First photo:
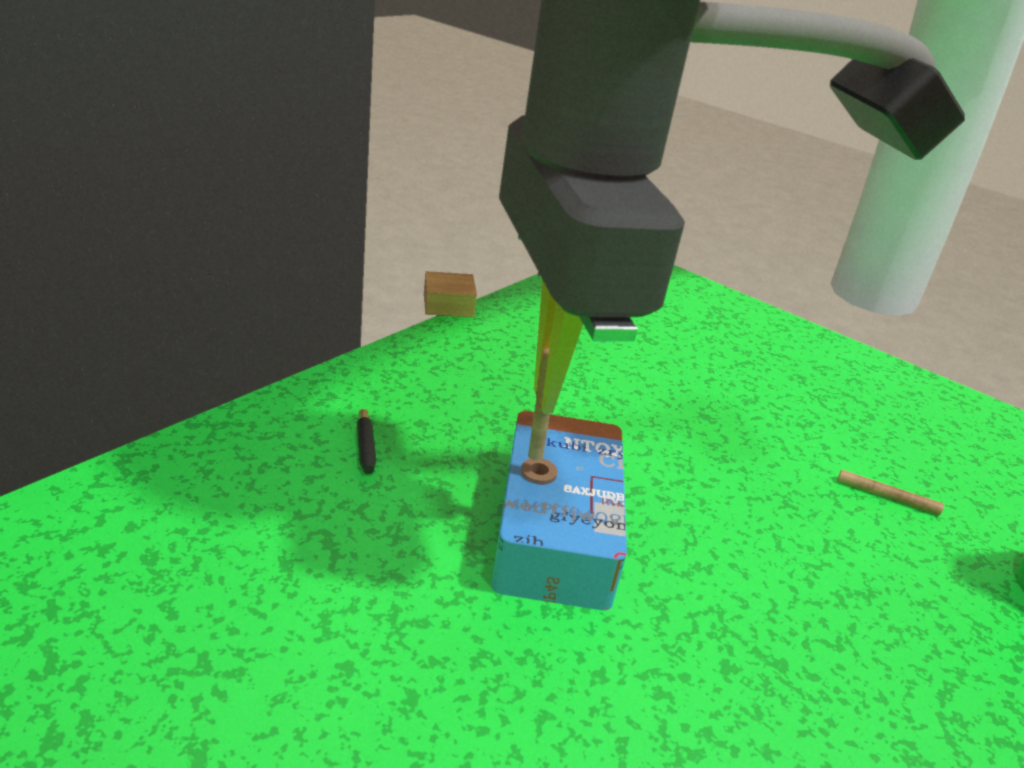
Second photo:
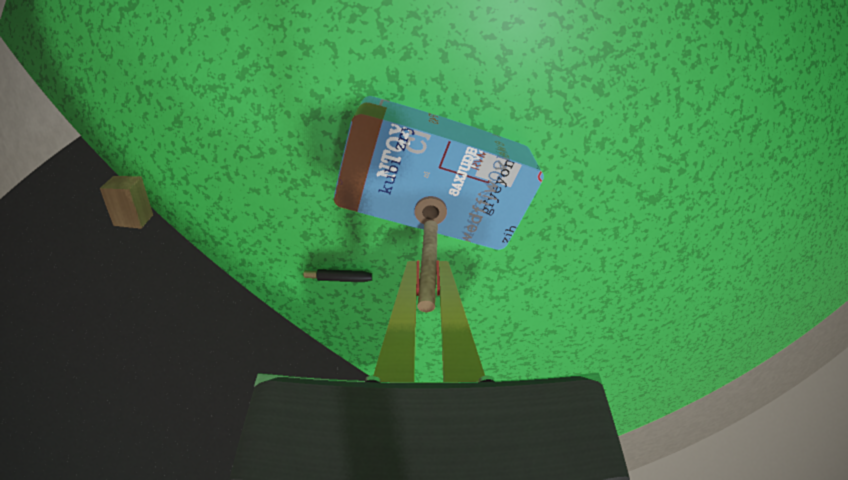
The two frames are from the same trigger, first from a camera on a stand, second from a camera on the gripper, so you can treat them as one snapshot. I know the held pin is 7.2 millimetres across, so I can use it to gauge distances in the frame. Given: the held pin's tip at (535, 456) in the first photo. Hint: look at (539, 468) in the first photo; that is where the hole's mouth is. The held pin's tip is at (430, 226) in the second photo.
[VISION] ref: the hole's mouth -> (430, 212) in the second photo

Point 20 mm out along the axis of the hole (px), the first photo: (546, 435)
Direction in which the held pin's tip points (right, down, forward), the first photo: [-0.11, 0.86, 0.51]
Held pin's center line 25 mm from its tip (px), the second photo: (429, 257)
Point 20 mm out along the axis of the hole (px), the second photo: (430, 235)
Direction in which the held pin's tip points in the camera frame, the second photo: [0.05, -0.62, 0.78]
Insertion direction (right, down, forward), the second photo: [0.01, -0.61, 0.79]
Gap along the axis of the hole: 8 mm
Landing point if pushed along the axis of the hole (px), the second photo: (430, 217)
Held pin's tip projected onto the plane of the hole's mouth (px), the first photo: (533, 469)
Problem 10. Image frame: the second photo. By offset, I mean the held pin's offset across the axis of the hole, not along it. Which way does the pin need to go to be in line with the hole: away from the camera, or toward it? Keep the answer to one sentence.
It needs to go toward the camera.
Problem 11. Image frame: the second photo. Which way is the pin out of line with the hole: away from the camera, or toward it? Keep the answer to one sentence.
It is out of line away from the camera.
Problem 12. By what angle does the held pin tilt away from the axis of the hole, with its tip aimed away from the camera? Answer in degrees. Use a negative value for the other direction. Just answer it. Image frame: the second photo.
-1
